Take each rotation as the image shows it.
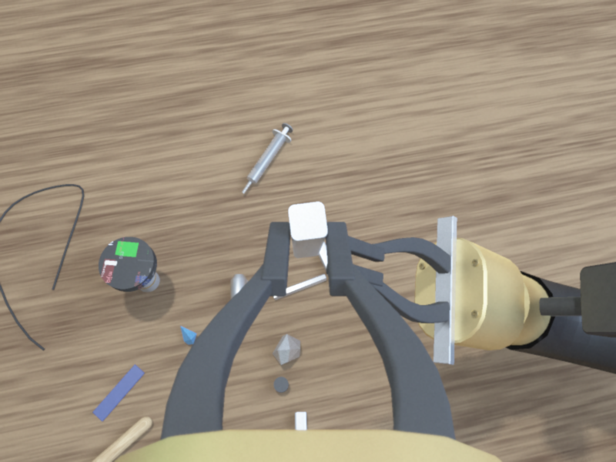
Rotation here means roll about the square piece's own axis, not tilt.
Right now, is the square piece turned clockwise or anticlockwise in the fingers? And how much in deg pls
7.4° anticlockwise

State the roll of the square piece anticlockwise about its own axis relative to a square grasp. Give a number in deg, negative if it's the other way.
7.4
